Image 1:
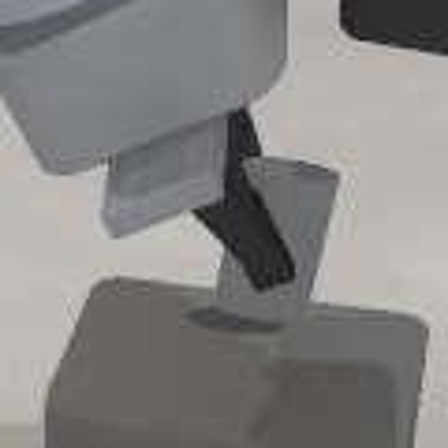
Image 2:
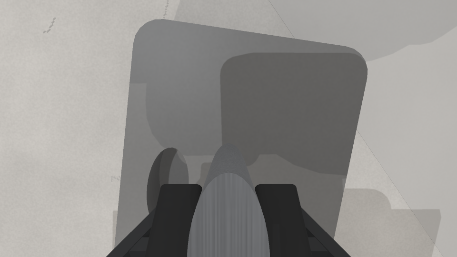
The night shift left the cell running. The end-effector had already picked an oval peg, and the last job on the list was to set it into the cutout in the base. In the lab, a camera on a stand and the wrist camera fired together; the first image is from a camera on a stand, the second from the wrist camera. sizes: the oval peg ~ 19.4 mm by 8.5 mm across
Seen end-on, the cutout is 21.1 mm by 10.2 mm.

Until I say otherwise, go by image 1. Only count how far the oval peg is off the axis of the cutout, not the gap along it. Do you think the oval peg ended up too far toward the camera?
Yes
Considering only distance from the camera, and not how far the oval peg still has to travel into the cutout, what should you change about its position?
Move it farther from the camera
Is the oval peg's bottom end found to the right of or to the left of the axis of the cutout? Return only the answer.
right
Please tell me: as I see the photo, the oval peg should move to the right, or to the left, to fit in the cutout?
To the left
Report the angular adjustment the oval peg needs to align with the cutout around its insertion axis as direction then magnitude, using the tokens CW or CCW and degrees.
CW 8
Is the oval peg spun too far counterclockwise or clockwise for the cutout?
Counterclockwise
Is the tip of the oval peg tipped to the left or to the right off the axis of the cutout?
left
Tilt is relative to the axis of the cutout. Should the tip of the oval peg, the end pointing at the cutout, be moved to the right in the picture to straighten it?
Yes
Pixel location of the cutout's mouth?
[236, 320]
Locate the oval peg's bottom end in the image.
[259, 308]
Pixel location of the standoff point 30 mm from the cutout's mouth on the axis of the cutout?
[245, 201]
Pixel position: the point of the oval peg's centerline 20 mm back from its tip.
[278, 226]
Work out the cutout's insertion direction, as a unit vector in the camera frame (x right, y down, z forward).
[0.08, 0.81, 0.59]
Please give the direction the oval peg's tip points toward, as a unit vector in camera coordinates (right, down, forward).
[-0.04, 0.80, 0.59]
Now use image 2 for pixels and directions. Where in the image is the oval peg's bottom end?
[228, 190]
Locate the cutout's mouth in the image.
[167, 189]
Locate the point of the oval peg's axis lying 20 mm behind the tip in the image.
[228, 223]
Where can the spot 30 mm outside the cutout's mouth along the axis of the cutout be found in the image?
[134, 256]
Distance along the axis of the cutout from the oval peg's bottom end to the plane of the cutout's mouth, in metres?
0.0130 m
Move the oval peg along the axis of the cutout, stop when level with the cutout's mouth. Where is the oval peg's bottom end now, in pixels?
[227, 171]
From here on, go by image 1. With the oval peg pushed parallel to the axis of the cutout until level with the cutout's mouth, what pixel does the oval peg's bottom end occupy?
[255, 360]
